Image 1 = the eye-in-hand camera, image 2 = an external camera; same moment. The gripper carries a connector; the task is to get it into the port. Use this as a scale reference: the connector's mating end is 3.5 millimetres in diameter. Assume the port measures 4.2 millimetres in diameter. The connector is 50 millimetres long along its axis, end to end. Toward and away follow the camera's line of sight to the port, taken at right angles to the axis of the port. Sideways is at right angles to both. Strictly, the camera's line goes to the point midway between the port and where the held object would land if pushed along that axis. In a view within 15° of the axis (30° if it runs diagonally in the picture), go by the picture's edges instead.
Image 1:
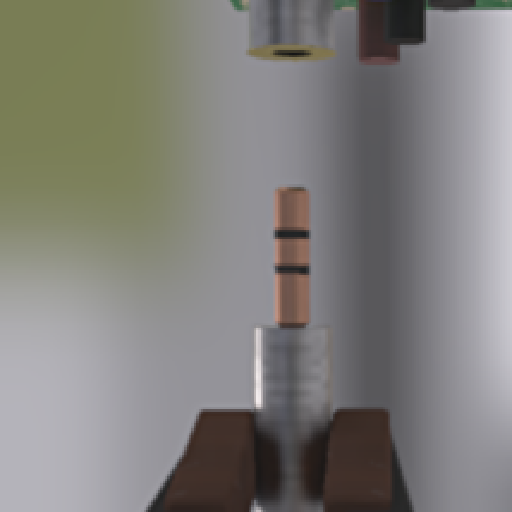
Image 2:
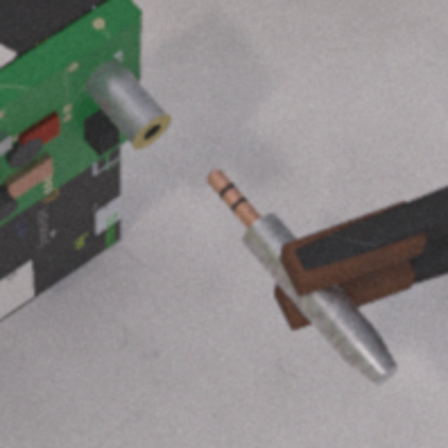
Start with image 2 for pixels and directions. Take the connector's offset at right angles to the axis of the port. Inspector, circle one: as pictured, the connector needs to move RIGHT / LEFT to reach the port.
Left
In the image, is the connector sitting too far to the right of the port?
Yes
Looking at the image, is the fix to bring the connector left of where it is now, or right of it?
The fix is to bring it left.
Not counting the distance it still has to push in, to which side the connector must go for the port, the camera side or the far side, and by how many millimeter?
To the camera side, 1.2 mm.
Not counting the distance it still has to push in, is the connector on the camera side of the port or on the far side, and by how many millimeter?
On the far side, 1.2 mm.
